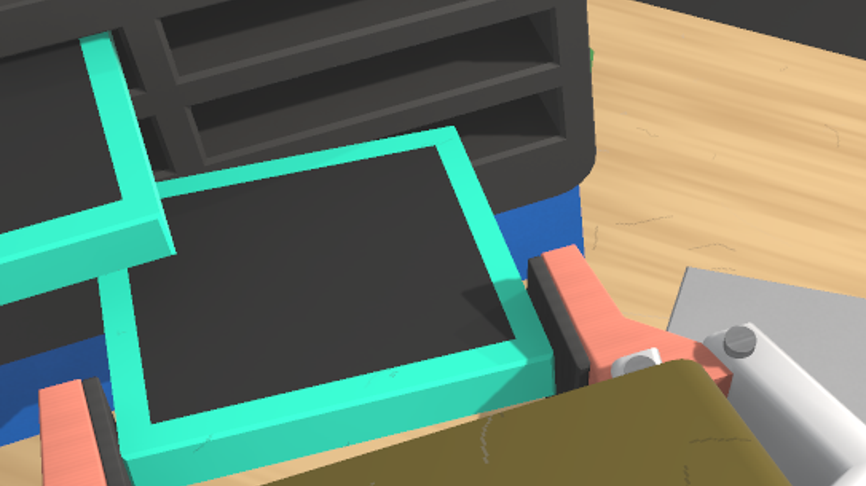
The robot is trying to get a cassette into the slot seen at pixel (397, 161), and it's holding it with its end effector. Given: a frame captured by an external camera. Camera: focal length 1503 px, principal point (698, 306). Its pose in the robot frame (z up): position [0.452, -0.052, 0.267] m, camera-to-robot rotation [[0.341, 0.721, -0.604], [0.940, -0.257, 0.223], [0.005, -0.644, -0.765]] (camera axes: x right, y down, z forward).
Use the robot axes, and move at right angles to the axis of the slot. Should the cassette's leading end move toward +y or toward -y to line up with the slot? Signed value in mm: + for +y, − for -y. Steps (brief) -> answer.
Move to the right ≈ 19.5 mm, along [-0.07, 0.99, 0.10]
Move away from the viewer ≈ 15.9 mm, along [-0.01, 0.10, -0.99]
y: 19.5 × 0.99 + 15.9 × 0.1 = 20.9 mm
Final answer: 20.9

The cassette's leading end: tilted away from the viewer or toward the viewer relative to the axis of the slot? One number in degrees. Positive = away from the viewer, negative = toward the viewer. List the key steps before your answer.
Leading end at (280, 178)
50 mm back along its center line: (337, 381)
If it were straight, that would be at (363, 401)
The difference has a component of 26.2 px toward the viewer
At about 4.35 px/mm, that's 26.2 / 4.35 = 6.0 mm
Its back end leans asin(6.0 / 50) = 7° that way, so its leading end points away from the viewer
Final answer: 7

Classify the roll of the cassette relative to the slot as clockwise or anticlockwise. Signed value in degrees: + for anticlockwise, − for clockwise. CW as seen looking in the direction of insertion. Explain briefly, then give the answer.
Across its leading end, its midline runs from (97, 214) to (452, 144)
Matched to the slot, that would run from (100, 223) to (450, 135)
So it's rolled about 4° clockwise
Final answer: -4

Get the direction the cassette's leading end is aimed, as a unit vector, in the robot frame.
[-0.99, -0.02, -0.12]

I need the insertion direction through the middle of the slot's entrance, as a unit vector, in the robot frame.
[-1.00, -0.07, 0.00]

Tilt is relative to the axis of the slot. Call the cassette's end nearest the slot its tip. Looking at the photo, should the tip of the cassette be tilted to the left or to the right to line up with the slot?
To the left.

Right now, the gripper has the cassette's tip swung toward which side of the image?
Right

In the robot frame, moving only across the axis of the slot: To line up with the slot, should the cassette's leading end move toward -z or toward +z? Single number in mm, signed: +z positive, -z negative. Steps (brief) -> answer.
Move to the right ≈ 19.5 mm, along [-0.07, 0.99, 0.10]
Move away from the viewer ≈ 15.9 mm, along [-0.01, 0.10, -0.99]
z: 19.5 × 0.1 + 15.9 × -0.99 = -13.8 mm
Final answer: -13.8

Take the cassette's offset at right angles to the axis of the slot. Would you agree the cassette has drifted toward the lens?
Yes

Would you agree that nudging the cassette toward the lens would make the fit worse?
Yes
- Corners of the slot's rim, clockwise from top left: (217, 187), (558, 90), (562, 137), (233, 234)
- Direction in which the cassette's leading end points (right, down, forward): [-0.35, -0.64, 0.68]
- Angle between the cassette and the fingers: 14 degrees
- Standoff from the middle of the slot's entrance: 10.5 mm
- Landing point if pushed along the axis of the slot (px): (265, 137)
